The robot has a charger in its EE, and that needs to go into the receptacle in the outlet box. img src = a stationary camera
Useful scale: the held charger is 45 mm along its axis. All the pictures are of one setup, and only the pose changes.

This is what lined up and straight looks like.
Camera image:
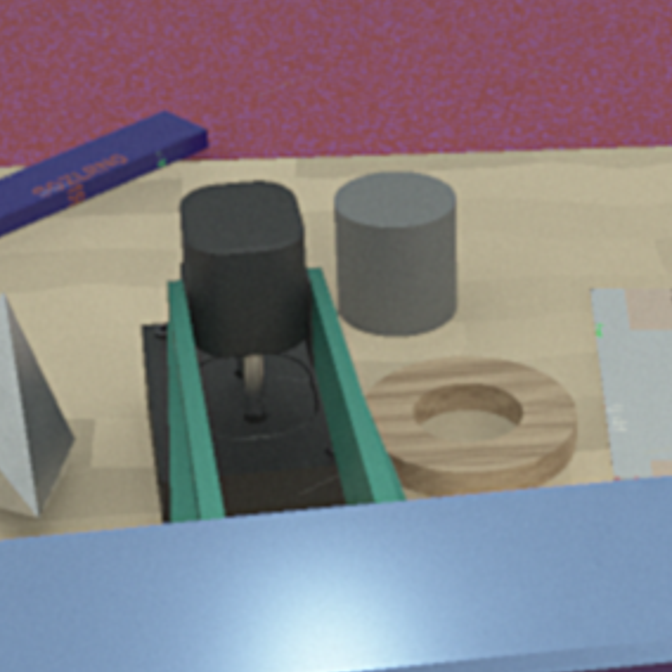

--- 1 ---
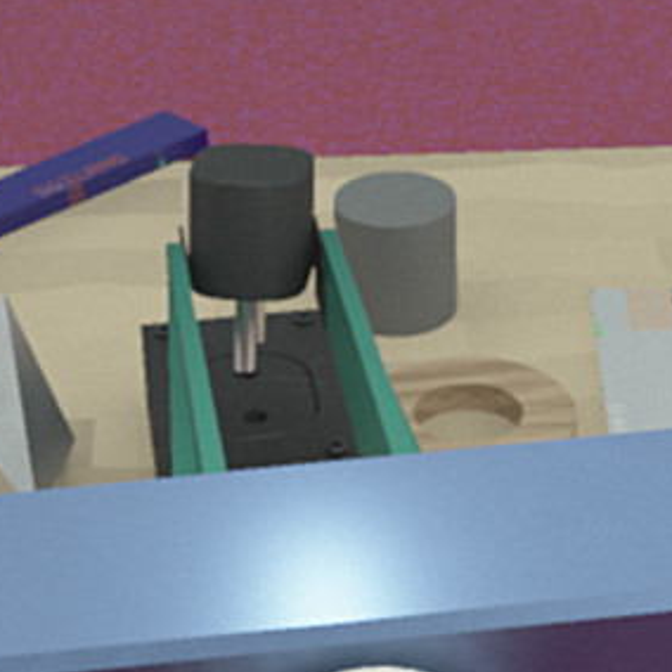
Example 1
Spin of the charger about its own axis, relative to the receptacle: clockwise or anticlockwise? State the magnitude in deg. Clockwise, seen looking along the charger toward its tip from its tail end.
13° clockwise
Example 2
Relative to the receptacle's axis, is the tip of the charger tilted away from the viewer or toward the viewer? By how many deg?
11° toward
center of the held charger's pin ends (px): [250, 356]
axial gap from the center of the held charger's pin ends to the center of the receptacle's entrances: 11 mm

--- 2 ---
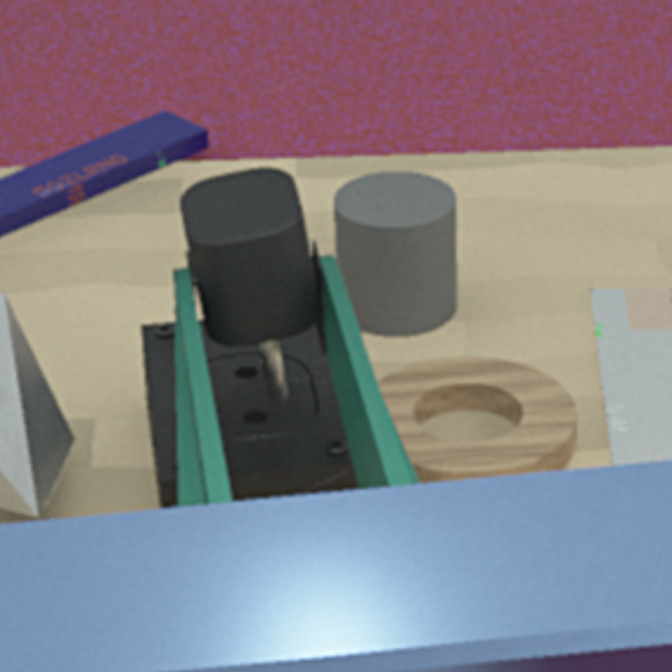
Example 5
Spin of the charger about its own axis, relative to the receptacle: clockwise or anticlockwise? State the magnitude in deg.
0°
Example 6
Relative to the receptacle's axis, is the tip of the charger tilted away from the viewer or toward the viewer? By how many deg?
0°
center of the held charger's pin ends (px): [274, 375]
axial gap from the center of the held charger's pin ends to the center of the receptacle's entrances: 3 mm

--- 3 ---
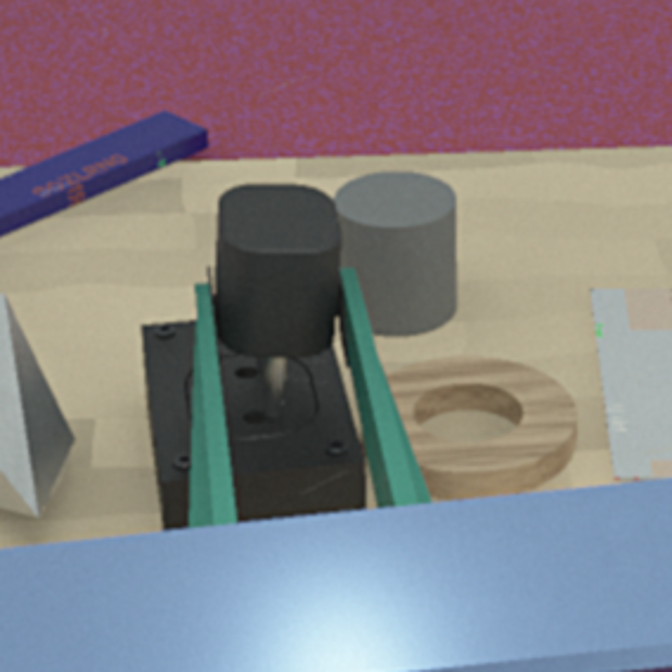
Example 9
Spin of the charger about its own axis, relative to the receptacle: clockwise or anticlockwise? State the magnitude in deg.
2° clockwise
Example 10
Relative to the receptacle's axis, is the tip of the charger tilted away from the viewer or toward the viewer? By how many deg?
0°
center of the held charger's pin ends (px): [269, 391]
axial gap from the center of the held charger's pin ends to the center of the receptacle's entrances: 0 mm

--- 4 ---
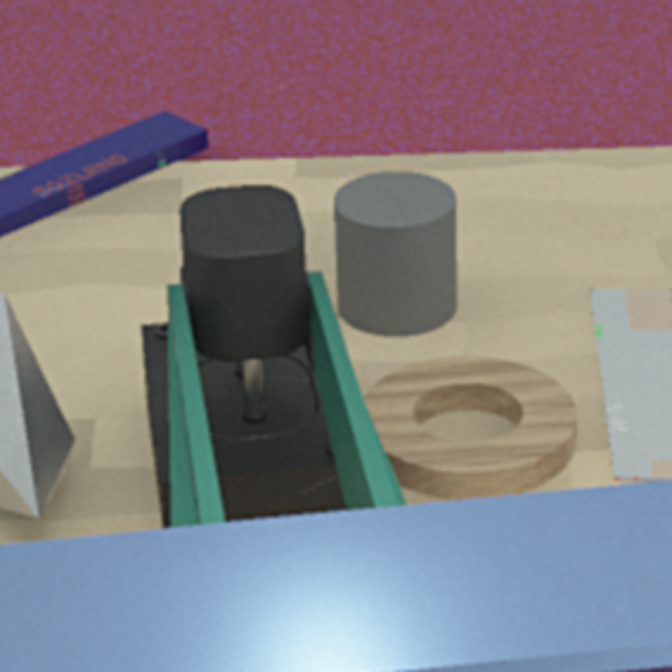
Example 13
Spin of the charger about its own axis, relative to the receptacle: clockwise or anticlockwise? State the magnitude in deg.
0°
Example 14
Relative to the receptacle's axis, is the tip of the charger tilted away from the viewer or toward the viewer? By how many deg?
0°
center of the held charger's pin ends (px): [250, 393]
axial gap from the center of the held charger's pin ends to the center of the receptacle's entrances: 0 mm

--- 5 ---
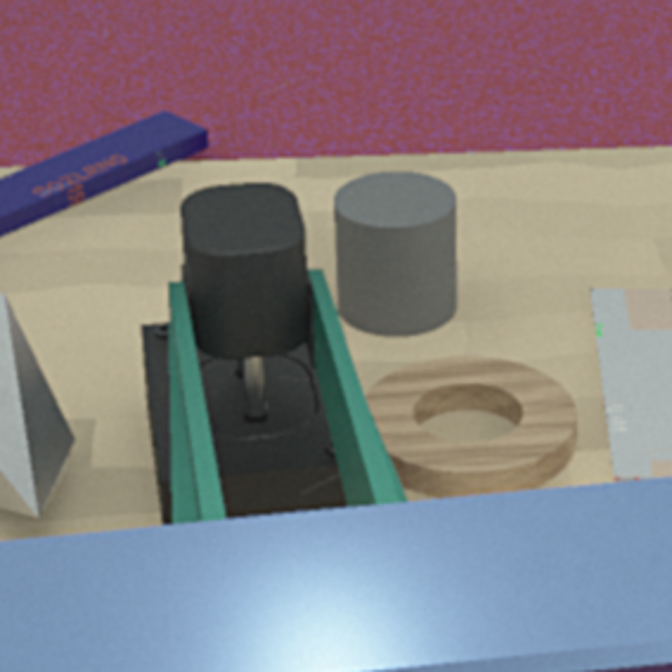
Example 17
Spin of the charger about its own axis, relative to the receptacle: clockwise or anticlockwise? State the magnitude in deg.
0°
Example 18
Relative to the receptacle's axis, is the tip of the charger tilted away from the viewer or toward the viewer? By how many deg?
0°
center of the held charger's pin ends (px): [251, 391]
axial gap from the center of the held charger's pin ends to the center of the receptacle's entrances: 1 mm

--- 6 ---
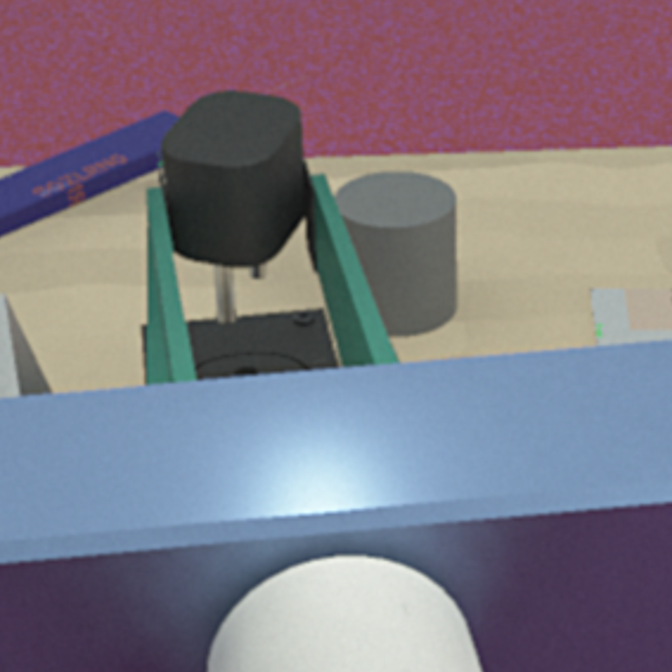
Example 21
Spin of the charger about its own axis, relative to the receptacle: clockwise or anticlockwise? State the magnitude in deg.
28° clockwise
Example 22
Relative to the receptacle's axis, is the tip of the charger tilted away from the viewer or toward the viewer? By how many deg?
3° away
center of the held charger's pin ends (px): [242, 297]
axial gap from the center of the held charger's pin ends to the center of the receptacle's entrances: 17 mm

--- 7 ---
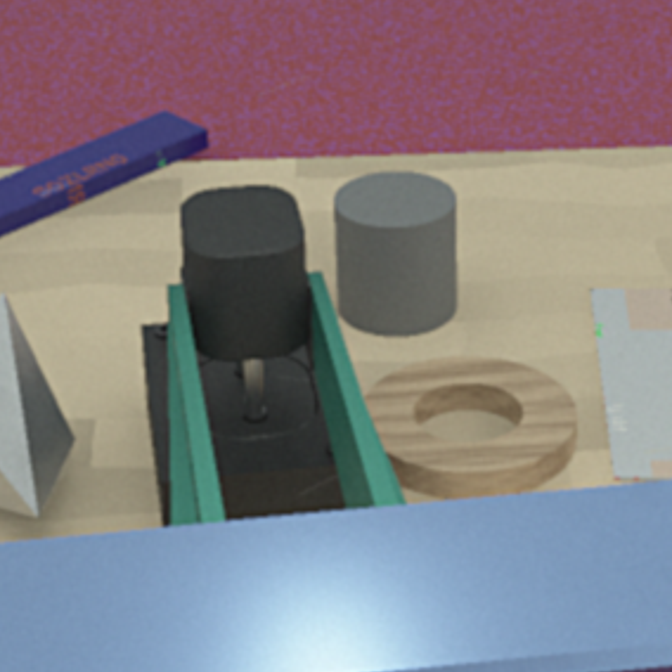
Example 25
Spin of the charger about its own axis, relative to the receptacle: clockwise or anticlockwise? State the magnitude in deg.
0°
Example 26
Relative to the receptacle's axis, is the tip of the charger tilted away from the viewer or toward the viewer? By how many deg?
0°
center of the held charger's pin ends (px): [250, 393]
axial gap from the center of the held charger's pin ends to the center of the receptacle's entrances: 0 mm
